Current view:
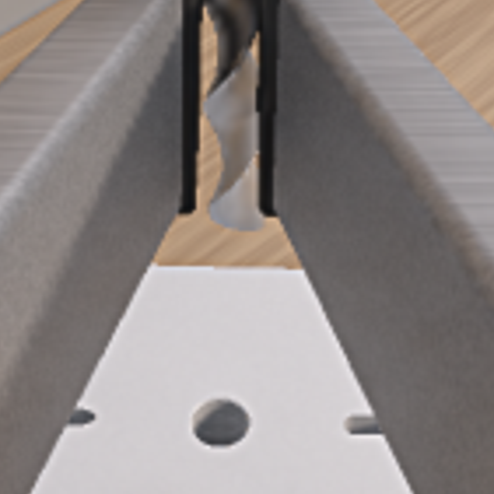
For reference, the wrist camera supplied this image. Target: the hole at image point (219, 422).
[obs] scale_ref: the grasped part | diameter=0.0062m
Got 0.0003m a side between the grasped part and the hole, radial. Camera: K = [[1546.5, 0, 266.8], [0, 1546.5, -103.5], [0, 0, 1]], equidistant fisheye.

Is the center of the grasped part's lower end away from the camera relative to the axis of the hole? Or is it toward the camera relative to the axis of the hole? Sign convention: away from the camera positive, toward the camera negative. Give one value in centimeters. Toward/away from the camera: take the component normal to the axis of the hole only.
0.7

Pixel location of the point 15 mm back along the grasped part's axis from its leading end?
[234, 122]

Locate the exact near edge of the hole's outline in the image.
[219, 446]

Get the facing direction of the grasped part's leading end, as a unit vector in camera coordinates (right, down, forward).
[0.00, 0.79, 0.61]

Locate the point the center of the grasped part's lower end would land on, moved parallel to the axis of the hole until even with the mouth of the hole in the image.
[235, 373]
